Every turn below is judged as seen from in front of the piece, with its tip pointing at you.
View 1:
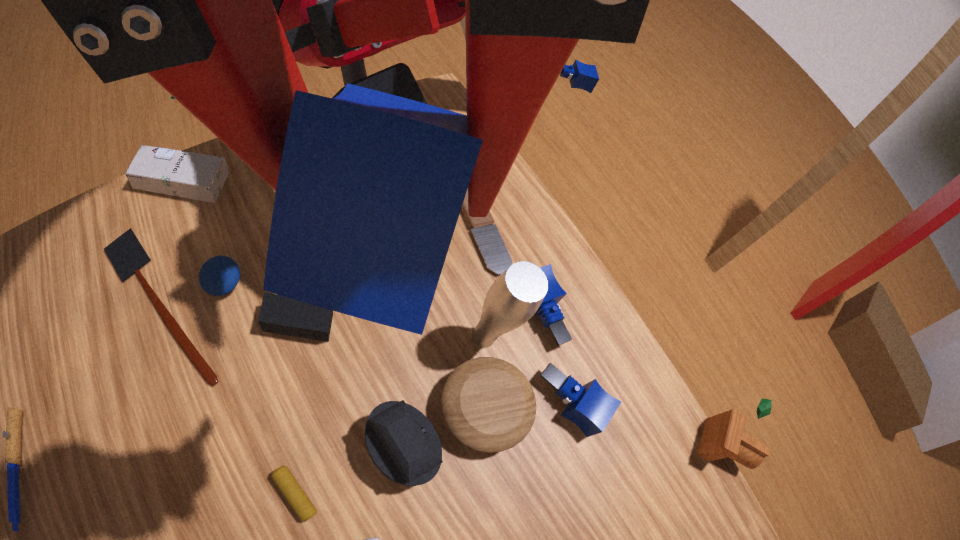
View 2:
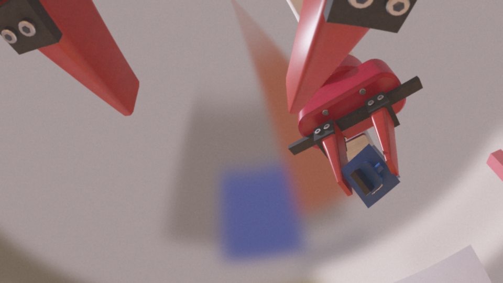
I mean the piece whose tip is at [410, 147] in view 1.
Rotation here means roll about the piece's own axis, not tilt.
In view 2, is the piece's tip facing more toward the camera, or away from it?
Toward
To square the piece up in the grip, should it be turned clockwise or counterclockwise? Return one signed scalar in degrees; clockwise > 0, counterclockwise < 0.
17
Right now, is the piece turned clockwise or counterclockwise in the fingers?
Counterclockwise
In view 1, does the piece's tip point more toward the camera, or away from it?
Away
